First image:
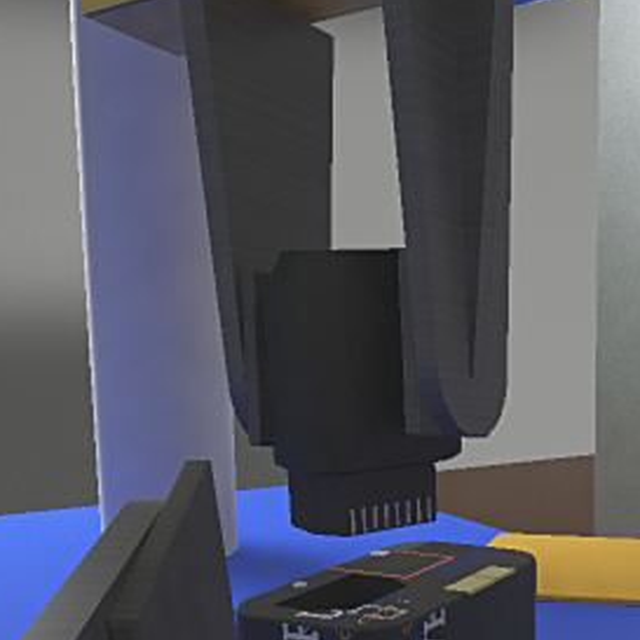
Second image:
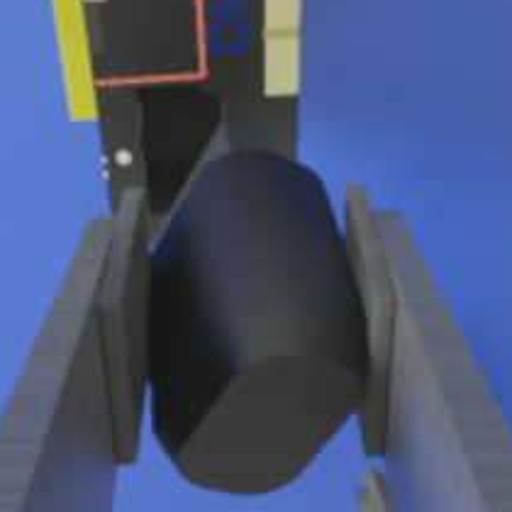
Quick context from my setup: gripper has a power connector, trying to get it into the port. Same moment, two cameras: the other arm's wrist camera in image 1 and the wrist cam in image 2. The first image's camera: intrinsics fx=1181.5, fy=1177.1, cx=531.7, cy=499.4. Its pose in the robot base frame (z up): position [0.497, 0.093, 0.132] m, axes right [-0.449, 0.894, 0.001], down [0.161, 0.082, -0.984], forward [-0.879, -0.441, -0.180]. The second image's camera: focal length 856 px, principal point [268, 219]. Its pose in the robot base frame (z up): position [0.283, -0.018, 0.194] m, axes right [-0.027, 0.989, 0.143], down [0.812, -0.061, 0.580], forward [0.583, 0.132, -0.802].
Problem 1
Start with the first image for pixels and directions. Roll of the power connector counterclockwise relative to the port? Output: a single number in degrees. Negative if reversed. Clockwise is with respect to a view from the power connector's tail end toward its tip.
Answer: -29

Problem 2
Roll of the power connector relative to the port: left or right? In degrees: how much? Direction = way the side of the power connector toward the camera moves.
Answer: Left, 29°

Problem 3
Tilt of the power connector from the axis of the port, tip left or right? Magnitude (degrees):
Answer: Right, 1°

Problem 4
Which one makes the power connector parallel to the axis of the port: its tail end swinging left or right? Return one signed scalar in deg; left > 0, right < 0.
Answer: -1

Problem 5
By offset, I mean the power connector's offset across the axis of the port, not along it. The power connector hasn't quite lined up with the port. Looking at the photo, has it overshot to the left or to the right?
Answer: It has overshot to the right.

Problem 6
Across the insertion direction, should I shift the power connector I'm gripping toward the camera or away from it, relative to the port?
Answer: I should shift it away from the camera.

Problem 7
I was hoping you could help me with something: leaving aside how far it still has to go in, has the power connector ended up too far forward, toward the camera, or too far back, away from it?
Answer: forward

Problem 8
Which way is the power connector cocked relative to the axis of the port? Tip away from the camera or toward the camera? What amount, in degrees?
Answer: Away, 2°
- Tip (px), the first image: [372, 522]
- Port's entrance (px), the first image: [348, 592]
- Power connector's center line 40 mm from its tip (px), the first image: [359, 255]
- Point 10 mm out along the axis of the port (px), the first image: [346, 530]
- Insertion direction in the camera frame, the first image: [0.00, 0.98, 0.18]
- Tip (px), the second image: [226, 193]
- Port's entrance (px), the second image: [185, 152]
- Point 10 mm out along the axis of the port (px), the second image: [190, 189]
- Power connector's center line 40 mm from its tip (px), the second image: [267, 423]
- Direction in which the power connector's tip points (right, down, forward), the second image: [-0.14, -0.61, 0.78]
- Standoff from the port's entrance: 11.7 mm
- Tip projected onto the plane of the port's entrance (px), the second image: [218, 149]
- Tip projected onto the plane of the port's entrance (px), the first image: [374, 596]

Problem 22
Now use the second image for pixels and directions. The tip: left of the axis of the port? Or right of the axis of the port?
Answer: Right

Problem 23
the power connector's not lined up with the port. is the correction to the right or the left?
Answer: to the left
